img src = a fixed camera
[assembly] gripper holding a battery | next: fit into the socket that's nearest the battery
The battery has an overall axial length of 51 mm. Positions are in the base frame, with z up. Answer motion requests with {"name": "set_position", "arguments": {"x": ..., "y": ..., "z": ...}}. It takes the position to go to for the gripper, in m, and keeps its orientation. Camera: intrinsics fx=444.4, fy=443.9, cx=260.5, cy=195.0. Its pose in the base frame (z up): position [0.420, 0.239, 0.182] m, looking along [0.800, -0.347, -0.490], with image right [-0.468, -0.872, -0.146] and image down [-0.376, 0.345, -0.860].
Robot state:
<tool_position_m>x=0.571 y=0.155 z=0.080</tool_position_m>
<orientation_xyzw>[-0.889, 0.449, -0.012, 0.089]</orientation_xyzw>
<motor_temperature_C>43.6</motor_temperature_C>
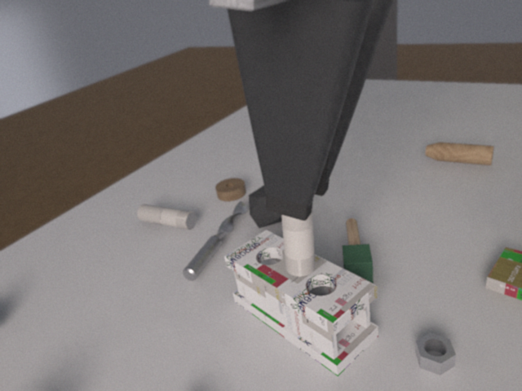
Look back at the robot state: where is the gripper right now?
x=0.571 y=0.155 z=0.080

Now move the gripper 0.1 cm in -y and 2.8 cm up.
{"name": "set_position", "arguments": {"x": 0.571, "y": 0.154, "z": 0.108}}
